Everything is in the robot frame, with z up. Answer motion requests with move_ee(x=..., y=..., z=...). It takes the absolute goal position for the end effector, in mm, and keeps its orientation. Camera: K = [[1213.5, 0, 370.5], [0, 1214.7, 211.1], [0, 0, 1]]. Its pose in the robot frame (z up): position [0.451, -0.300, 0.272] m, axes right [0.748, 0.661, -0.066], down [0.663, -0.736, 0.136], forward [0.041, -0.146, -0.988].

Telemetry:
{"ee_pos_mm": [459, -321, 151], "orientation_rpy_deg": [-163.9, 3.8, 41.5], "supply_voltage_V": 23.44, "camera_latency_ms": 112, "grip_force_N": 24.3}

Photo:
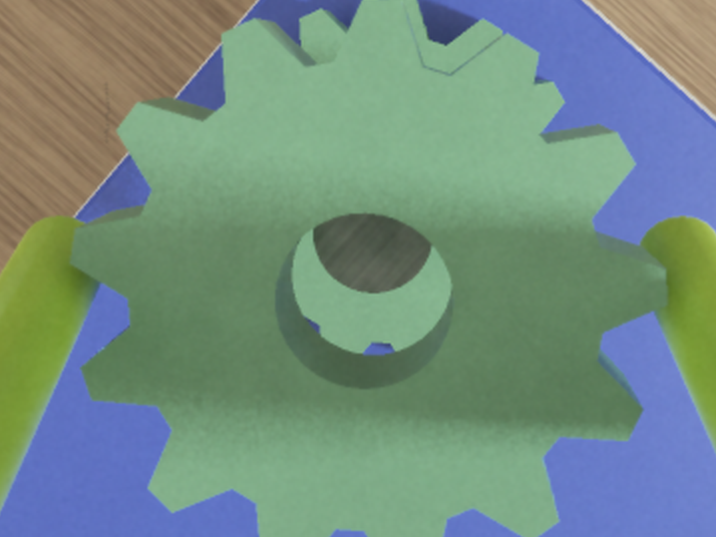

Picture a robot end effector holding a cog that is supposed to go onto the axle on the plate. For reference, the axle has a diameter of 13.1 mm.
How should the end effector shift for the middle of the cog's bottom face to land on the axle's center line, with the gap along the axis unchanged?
move_ee(x=457, y=-319, z=151)

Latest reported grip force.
24.3 N
